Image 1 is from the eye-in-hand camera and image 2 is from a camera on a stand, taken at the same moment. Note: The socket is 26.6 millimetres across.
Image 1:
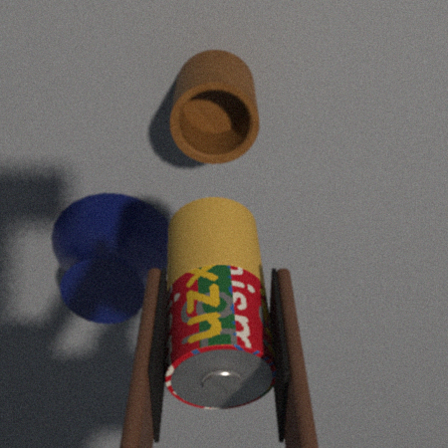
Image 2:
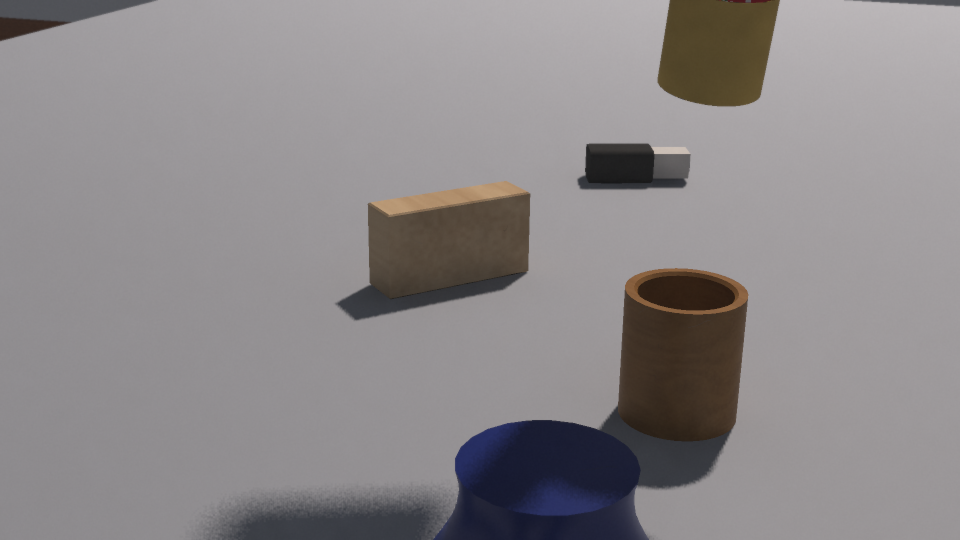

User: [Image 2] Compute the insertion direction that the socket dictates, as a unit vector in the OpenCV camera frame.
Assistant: [-0.01, 0.93, 0.36]

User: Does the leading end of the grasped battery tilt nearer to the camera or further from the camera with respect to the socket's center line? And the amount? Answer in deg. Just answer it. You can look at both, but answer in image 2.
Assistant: further, 8 deg

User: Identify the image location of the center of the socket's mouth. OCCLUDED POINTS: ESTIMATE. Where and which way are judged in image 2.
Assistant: [686, 290]

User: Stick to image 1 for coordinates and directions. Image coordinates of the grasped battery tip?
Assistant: [212, 229]

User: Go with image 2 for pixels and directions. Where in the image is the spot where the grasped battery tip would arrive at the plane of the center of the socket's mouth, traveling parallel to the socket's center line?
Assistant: [691, 300]

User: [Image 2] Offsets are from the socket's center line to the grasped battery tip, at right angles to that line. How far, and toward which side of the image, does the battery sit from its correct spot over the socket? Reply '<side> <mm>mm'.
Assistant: right 2mm

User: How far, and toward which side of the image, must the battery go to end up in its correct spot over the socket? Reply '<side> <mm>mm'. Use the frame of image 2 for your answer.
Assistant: left 2mm

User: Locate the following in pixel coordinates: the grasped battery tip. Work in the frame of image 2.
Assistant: [708, 87]

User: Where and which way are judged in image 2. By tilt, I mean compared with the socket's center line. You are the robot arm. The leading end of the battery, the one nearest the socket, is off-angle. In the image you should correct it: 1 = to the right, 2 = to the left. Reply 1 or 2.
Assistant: 1

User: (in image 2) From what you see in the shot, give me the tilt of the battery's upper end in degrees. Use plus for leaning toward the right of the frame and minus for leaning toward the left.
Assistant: 5°

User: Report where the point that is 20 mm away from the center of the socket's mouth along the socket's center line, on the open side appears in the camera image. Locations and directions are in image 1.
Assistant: [214, 149]

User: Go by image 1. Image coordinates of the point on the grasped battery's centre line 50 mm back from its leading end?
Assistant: [221, 380]

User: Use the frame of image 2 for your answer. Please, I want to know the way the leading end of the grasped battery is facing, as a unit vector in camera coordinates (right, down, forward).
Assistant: [-0.08, 0.87, 0.49]

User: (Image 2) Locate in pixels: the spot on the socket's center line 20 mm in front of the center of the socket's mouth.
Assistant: [691, 221]

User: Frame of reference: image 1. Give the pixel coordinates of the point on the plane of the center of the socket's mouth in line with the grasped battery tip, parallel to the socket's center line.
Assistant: [213, 141]

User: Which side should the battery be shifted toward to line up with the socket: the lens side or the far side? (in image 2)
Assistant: the far side

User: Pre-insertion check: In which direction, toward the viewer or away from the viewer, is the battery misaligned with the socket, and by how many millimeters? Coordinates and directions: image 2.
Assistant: Toward the viewer, 7 mm

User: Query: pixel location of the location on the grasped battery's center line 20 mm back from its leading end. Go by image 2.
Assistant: [722, 10]

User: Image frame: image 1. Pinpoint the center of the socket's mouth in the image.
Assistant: [214, 124]
